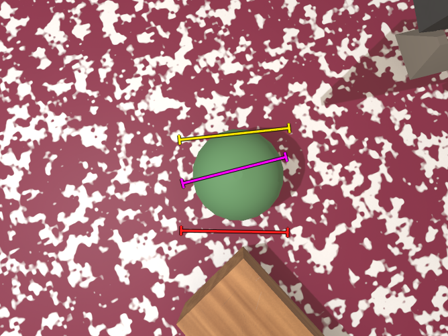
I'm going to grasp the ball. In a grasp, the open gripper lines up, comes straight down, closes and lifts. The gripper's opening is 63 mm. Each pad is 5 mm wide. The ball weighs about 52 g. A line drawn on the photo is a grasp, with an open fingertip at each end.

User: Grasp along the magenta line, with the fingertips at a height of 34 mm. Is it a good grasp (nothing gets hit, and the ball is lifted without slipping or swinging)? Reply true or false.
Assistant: true
